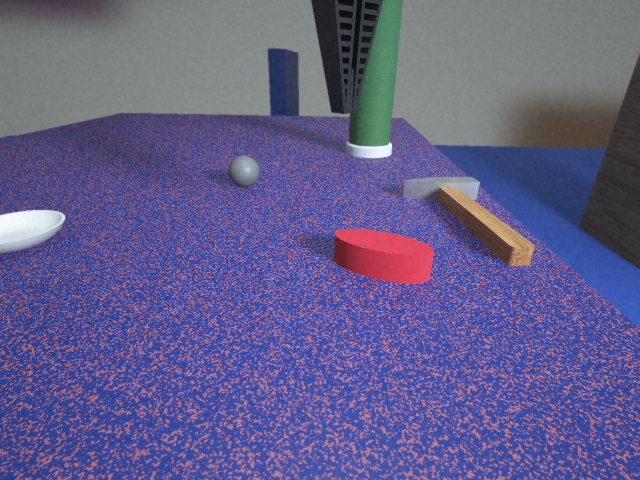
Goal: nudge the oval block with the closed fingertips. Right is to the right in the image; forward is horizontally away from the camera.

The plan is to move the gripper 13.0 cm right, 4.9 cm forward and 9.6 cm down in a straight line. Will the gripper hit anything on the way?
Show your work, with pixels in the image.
Path of the gripper's tip: (343, 112) to (475, 216)
Height above the table: 12.6 cm to 3.0 cm
Nothing is in the way.
Answer: No
